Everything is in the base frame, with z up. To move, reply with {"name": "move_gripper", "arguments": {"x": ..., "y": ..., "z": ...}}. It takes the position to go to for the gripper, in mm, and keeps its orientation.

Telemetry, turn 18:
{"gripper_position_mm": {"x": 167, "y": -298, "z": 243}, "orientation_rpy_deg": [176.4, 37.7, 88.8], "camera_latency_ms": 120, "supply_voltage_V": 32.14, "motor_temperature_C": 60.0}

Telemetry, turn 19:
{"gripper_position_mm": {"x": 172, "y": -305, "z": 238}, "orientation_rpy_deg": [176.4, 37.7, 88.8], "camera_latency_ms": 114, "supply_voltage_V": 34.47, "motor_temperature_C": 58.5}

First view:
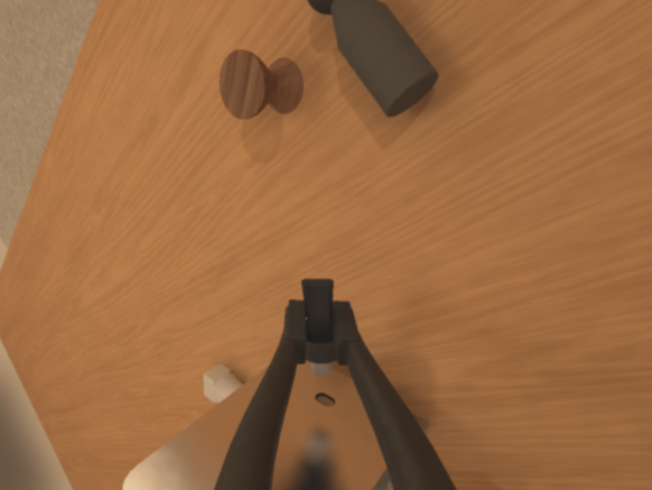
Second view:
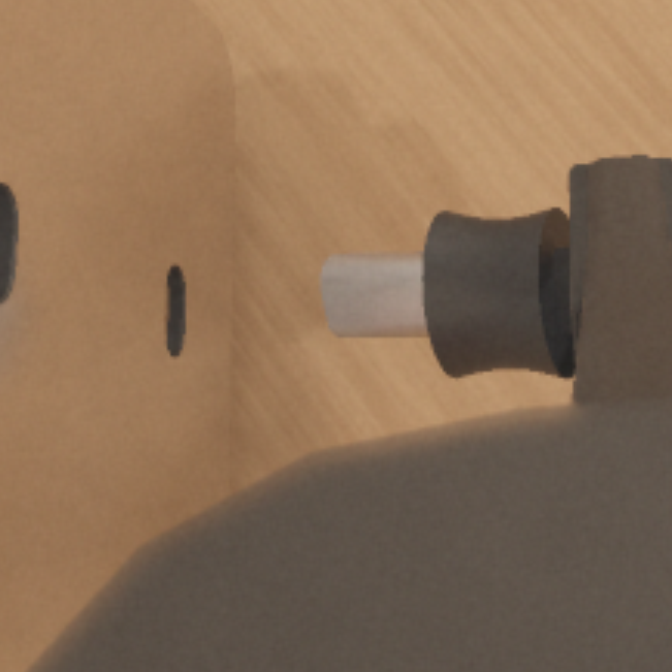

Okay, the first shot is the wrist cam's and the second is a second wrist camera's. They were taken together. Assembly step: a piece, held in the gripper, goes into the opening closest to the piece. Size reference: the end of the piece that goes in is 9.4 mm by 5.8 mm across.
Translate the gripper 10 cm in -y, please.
{"name": "move_gripper", "arguments": {"x": 172, "y": -405, "z": 238}}

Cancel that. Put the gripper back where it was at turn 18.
{"name": "move_gripper", "arguments": {"x": 167, "y": -298, "z": 243}}
